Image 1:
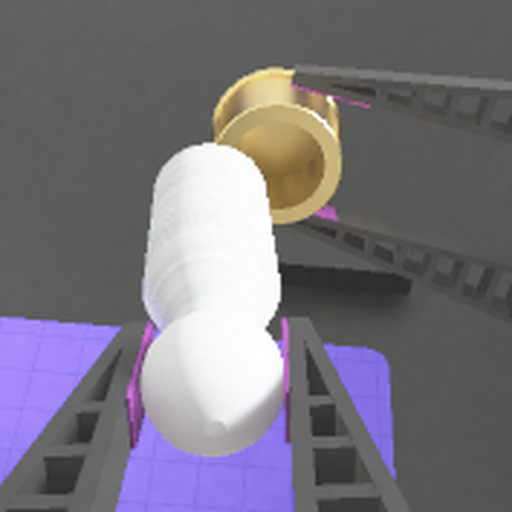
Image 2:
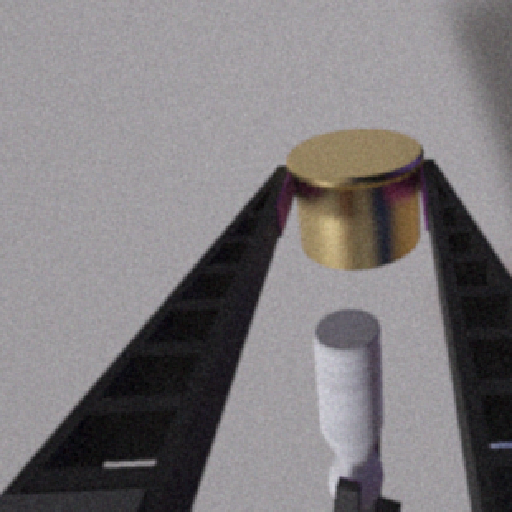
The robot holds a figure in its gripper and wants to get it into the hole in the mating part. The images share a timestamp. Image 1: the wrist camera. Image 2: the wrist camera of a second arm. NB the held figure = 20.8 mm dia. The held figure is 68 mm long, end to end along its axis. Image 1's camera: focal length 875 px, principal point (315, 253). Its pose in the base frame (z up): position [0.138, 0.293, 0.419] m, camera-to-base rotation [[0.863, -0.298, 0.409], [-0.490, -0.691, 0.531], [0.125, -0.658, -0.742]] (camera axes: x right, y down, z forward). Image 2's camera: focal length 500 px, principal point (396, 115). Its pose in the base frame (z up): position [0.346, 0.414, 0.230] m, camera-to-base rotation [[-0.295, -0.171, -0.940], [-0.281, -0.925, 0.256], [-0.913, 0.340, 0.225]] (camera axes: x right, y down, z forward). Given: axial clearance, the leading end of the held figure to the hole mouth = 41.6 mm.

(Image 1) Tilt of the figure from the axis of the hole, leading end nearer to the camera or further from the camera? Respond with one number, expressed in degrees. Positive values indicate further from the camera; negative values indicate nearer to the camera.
0
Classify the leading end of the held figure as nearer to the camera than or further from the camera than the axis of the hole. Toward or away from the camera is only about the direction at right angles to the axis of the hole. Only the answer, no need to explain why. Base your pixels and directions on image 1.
nearer
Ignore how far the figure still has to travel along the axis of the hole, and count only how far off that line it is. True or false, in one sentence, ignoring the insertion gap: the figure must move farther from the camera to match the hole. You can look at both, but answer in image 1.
True, it must move farther from the camera.
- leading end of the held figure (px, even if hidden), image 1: (210, 195)
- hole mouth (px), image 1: (278, 166)
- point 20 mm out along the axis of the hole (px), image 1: (279, 201)
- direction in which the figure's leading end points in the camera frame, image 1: [-0.11, -0.47, 0.88]
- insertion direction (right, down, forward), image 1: [-0.05, -0.46, 0.89]
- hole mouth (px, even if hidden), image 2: (361, 236)
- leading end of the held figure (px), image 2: (347, 327)
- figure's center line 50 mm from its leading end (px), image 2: (355, 456)
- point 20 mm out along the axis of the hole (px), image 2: (365, 301)
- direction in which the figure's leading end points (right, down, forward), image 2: [-0.03, -0.97, -0.24]
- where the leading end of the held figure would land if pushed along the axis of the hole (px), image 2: (337, 208)
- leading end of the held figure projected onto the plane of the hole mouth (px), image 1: (220, 121)
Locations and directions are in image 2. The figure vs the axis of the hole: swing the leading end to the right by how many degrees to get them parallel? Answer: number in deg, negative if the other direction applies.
-1
